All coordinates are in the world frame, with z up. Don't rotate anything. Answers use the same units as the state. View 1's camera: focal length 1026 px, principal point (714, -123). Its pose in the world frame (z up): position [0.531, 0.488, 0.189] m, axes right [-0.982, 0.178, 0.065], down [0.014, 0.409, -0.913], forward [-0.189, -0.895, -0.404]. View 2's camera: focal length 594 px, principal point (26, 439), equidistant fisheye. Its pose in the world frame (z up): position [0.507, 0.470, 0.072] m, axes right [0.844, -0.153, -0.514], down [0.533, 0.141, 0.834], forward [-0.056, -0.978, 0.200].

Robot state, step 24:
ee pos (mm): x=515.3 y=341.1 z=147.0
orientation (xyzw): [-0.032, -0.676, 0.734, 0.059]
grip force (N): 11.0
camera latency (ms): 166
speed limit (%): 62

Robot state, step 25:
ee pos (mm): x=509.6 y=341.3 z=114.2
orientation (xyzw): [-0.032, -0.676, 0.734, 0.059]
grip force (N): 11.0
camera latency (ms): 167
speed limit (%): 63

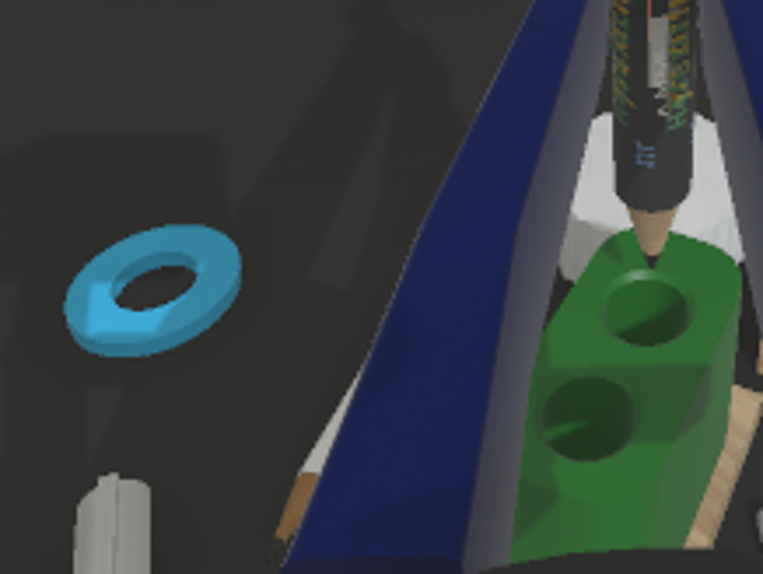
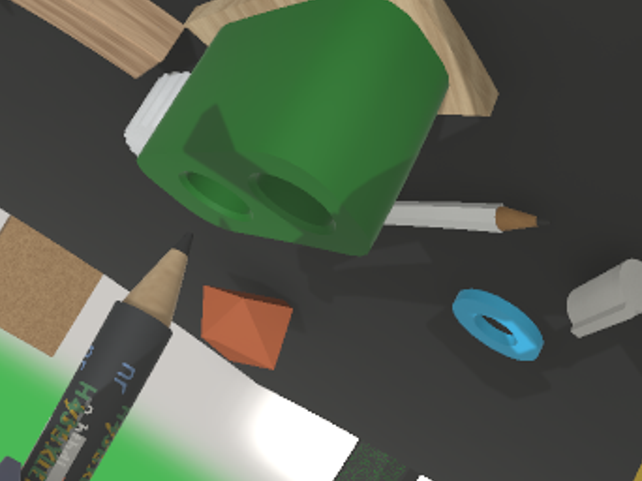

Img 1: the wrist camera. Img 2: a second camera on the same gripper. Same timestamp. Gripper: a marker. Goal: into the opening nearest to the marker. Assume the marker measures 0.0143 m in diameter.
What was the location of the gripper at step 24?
x=515.3 y=341.1 z=147.0
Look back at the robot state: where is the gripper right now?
x=509.6 y=341.3 z=114.2
